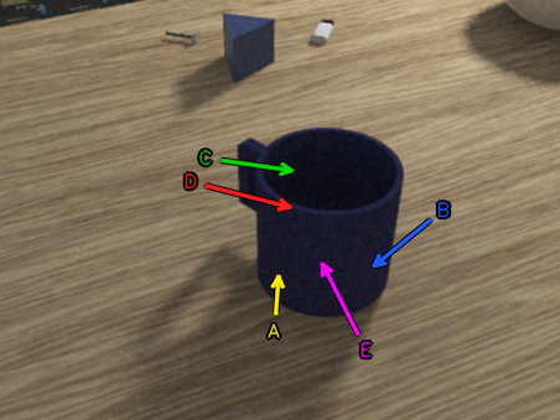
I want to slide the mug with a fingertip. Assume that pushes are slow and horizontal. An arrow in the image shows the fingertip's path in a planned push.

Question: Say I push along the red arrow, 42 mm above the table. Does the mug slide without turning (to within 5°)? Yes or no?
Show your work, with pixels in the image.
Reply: The push goes from (206, 185) to (289, 207).
In the image, it goes mostly right.
The center of mass is at (317, 225). Projected to the push's height, it's at (318, 214).
The push's line passes through the center of mass.
Pushing right, through the center of mass, slides it with almost no turn.
Answer: Yes
